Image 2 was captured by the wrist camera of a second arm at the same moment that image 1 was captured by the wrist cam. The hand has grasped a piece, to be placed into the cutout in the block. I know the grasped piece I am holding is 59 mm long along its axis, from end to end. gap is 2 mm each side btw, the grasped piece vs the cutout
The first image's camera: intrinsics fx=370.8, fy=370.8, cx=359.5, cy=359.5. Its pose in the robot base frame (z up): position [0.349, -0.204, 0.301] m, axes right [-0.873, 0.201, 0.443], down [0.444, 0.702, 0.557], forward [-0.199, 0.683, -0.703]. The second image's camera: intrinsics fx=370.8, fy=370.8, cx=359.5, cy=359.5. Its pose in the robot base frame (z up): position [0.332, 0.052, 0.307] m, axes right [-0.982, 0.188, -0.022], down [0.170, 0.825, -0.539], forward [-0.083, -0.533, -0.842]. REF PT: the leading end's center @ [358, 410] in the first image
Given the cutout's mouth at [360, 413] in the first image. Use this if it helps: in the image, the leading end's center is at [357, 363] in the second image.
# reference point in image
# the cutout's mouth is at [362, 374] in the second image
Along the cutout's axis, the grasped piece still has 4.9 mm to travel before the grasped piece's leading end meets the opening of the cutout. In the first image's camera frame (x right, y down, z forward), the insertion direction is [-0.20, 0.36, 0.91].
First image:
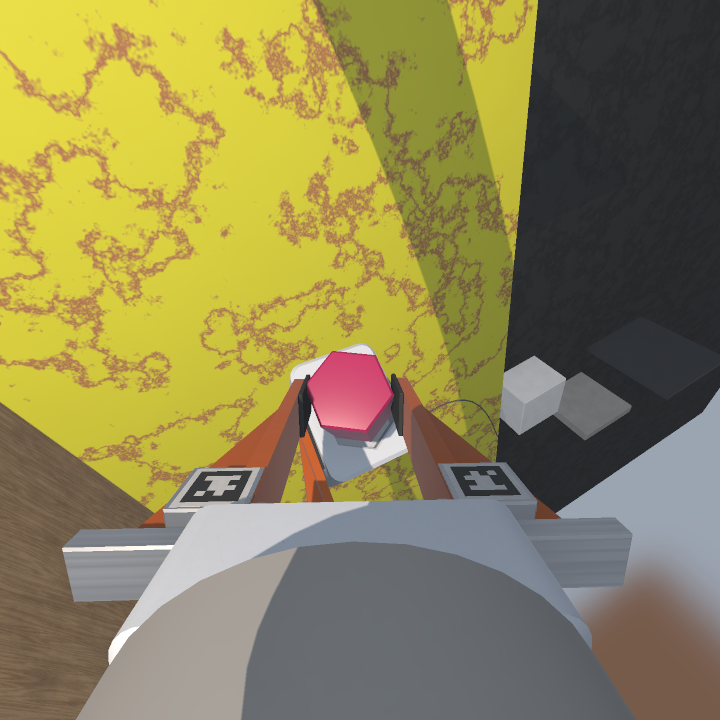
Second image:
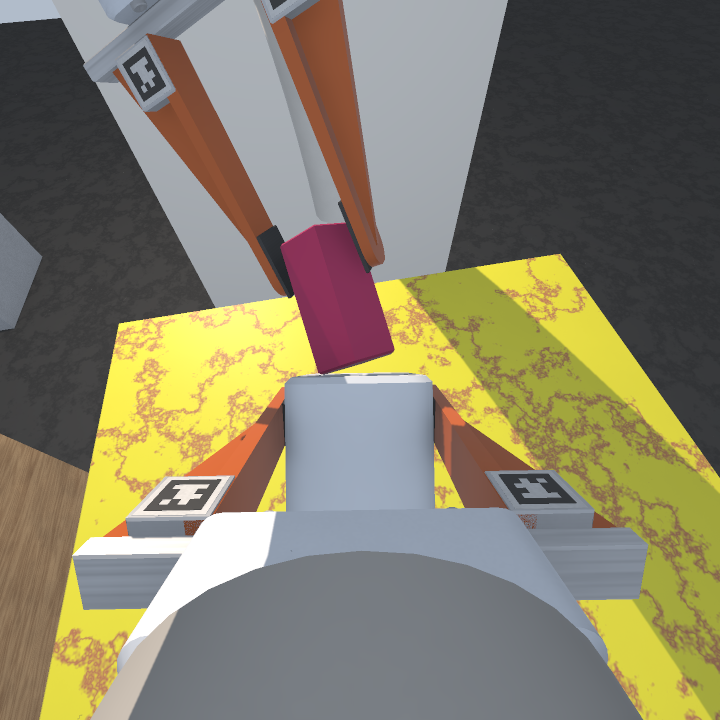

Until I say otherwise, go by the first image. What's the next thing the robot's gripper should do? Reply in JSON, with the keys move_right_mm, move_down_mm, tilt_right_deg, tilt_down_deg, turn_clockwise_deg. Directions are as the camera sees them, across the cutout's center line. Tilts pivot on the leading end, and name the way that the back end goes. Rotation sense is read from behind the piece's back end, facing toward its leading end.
{"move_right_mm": 2.6, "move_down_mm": 0.5, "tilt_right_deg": 15, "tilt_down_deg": -5, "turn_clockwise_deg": -2}
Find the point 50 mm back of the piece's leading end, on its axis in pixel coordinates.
[350, 393]
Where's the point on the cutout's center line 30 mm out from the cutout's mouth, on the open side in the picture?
[372, 400]
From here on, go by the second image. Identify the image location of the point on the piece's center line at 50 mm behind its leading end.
[325, 259]
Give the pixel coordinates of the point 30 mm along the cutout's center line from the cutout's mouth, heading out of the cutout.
[361, 307]
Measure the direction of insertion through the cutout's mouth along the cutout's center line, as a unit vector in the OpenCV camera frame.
[0.02, 1.00, -0.01]
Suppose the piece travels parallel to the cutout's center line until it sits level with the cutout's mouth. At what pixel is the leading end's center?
[358, 374]
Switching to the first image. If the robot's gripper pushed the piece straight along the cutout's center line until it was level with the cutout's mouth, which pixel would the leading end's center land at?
[356, 412]
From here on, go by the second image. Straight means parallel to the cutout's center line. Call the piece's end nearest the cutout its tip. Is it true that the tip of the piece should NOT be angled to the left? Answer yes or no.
no
